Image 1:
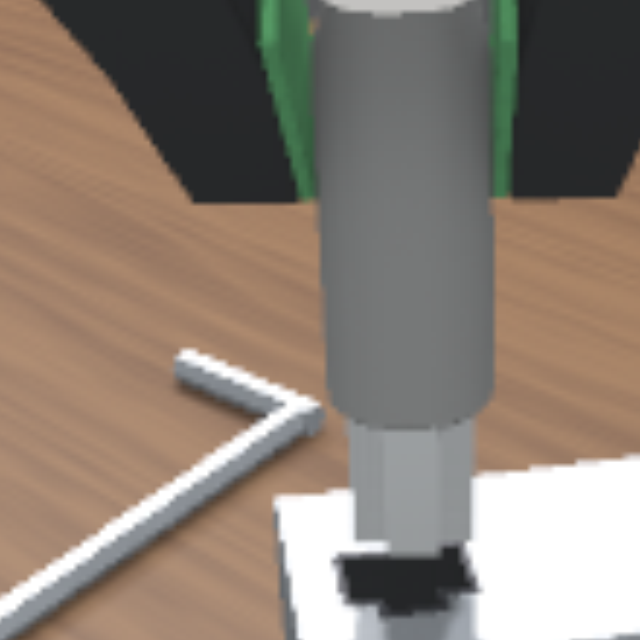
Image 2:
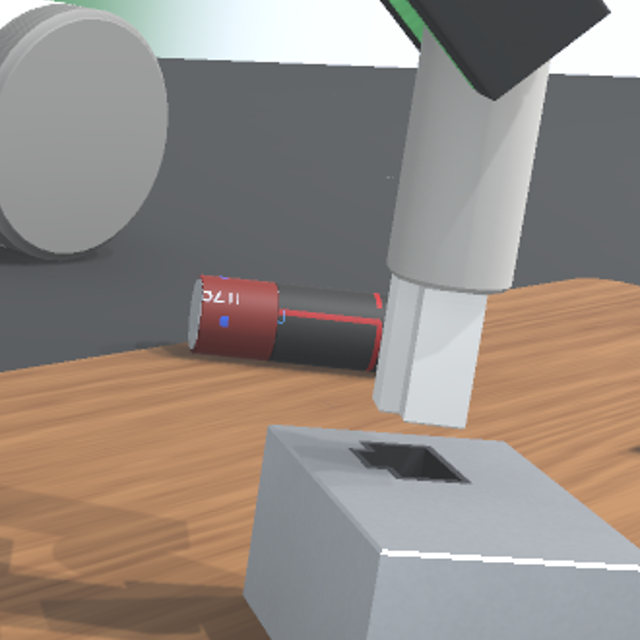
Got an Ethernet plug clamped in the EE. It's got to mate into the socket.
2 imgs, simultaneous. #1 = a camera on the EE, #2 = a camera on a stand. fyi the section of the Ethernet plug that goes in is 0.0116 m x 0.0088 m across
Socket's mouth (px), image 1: (405, 573)
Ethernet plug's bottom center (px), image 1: (414, 523)
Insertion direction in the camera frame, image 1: [0.02, 0.88, 0.47]
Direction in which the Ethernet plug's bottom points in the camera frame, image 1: [0.02, 0.88, 0.47]
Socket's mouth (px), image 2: (413, 462)
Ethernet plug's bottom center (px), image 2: (425, 412)
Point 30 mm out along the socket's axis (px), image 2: (457, 196)
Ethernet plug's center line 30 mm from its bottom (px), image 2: (470, 141)
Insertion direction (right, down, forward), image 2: [-0.11, 0.97, 0.23]
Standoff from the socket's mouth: 6 mm
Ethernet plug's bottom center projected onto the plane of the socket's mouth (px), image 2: (416, 465)
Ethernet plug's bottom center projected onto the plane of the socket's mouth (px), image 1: (416, 573)
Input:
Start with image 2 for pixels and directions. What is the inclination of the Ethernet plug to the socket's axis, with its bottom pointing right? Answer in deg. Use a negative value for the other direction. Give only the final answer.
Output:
0.0
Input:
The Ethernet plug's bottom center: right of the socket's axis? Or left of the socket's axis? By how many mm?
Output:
0 mm
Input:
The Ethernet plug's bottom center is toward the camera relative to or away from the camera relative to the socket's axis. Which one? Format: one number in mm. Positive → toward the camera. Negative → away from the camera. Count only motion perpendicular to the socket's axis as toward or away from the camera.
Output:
1
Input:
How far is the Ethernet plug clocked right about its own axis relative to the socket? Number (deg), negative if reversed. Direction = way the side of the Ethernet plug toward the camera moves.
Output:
-10.1
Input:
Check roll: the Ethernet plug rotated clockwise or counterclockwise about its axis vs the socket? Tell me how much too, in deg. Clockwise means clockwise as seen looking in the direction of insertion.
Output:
Clockwise, 10.1 deg
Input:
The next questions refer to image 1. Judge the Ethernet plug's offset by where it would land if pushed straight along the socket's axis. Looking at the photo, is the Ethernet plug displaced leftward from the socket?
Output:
No
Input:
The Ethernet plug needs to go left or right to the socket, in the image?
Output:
Left
